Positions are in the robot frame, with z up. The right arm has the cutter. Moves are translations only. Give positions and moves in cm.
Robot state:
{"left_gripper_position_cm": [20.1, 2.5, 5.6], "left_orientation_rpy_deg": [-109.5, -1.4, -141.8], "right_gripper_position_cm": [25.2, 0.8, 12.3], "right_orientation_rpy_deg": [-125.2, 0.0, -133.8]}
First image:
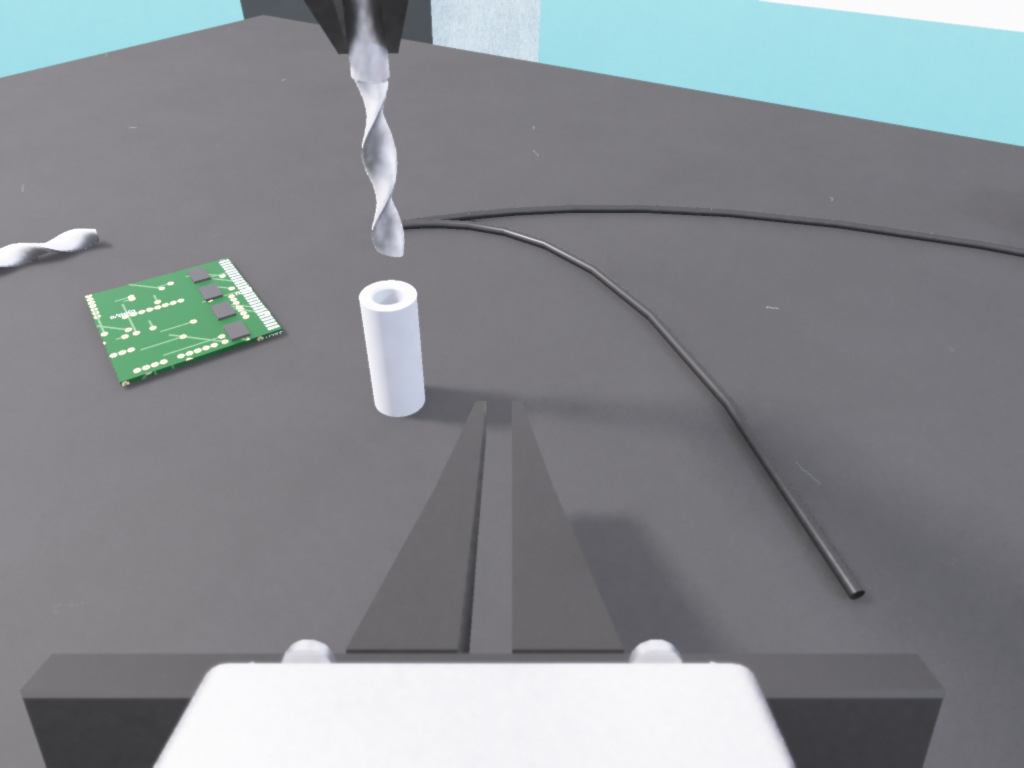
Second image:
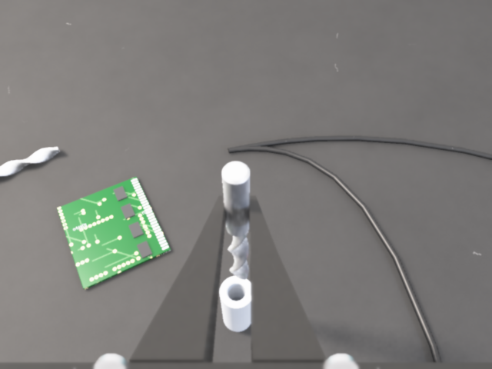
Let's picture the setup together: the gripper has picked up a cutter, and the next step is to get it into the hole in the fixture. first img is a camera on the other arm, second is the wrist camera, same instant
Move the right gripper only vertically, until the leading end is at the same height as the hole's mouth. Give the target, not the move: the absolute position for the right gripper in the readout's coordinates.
[25.2, 0.8, 11.3]
